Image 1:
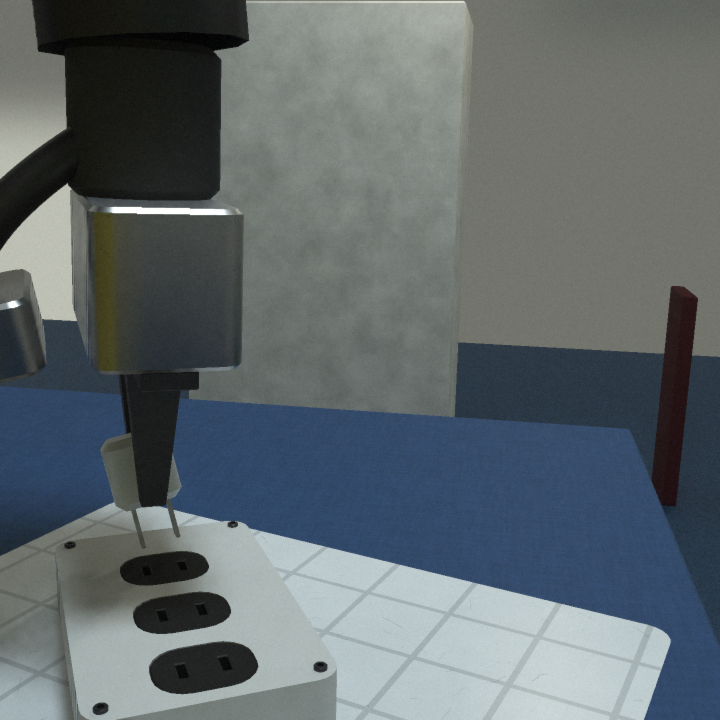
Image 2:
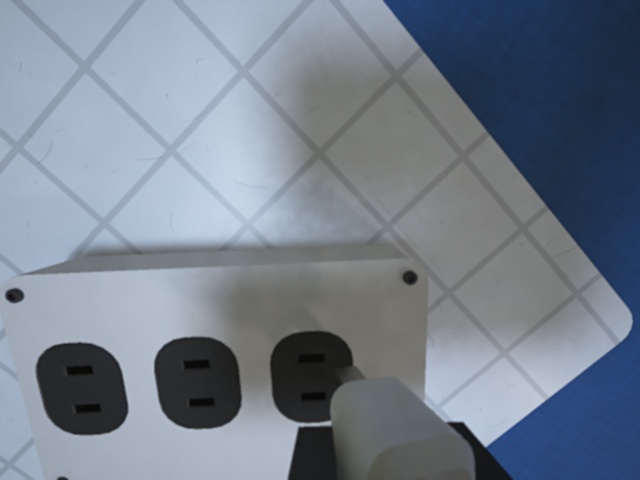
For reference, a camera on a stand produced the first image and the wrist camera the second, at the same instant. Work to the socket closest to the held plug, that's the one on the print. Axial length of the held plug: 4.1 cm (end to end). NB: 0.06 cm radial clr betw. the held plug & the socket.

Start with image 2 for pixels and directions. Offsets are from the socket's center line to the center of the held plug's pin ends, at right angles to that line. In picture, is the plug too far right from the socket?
Yes
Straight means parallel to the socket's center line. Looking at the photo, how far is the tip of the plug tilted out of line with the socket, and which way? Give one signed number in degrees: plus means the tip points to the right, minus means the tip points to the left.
-12°
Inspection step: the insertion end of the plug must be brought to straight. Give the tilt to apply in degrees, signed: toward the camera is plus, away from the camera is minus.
11°
